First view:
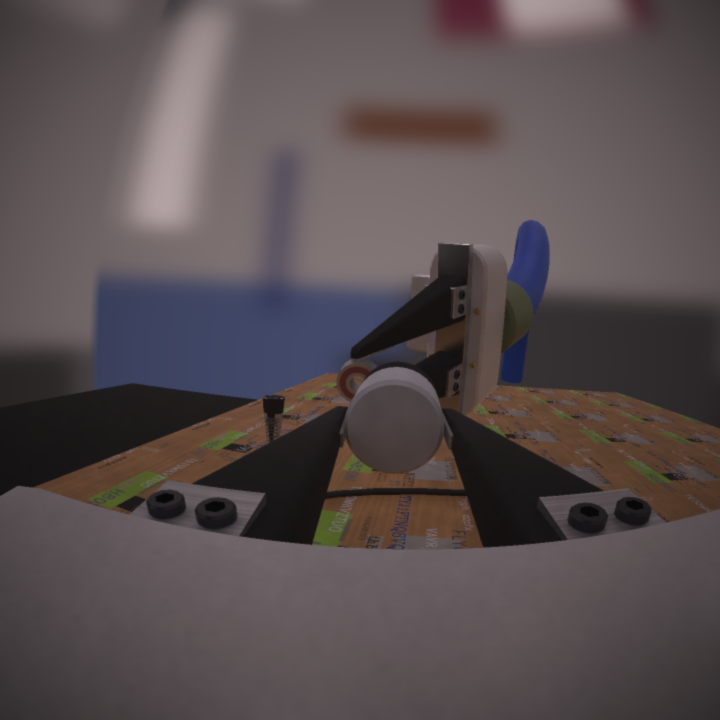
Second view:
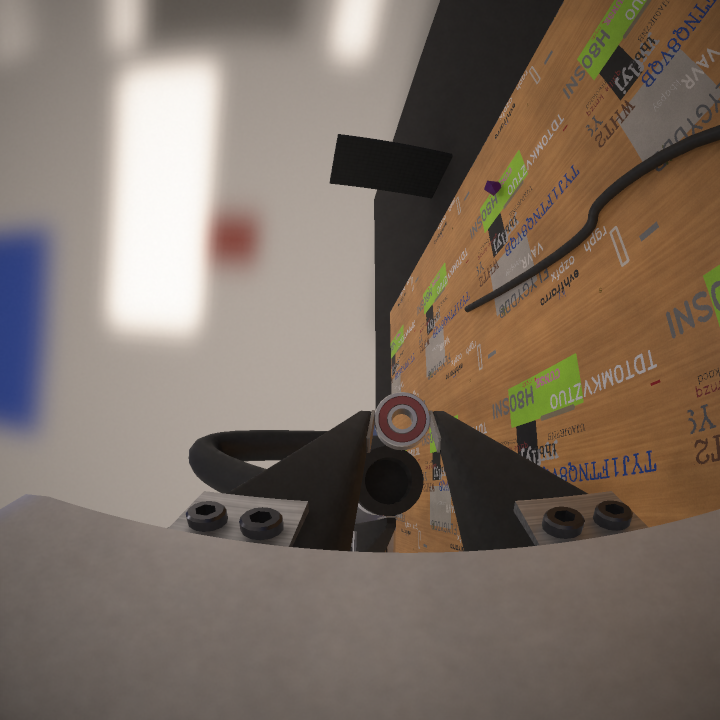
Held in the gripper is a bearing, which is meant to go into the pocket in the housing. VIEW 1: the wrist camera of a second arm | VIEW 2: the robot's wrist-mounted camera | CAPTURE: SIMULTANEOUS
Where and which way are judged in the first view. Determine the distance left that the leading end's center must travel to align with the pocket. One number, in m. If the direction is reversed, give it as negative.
-0.0163
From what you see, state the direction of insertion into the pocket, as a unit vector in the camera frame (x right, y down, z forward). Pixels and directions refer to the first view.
[-0.13, 0.16, -0.98]
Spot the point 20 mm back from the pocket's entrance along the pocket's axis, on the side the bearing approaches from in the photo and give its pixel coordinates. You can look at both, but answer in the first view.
(399, 387)
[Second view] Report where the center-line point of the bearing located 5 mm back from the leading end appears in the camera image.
(402, 420)
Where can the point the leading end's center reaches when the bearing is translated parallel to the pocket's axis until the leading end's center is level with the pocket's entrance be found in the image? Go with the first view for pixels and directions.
(348, 399)
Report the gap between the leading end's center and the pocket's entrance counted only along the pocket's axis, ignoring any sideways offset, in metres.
0.0247
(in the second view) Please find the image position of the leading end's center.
(401, 423)
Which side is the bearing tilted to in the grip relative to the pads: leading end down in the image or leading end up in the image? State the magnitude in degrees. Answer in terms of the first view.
0°
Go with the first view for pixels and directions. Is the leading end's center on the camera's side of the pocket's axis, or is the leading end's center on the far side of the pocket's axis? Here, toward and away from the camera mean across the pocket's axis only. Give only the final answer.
Far side
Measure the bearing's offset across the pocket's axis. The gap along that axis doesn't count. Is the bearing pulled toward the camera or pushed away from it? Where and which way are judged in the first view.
pushed
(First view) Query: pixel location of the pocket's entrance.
(397, 401)
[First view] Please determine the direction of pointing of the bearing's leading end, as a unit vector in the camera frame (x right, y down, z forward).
[-0.15, 0.32, -0.94]
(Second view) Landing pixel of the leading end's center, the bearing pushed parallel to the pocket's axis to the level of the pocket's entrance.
(390, 437)
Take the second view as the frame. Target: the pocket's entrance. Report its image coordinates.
(388, 480)
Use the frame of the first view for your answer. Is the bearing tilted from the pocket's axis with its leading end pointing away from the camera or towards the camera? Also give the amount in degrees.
9° away
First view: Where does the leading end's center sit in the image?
(357, 384)
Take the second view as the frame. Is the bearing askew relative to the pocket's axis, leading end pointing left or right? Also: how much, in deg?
9° right
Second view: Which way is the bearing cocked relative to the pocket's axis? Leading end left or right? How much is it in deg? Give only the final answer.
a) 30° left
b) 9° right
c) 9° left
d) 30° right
b
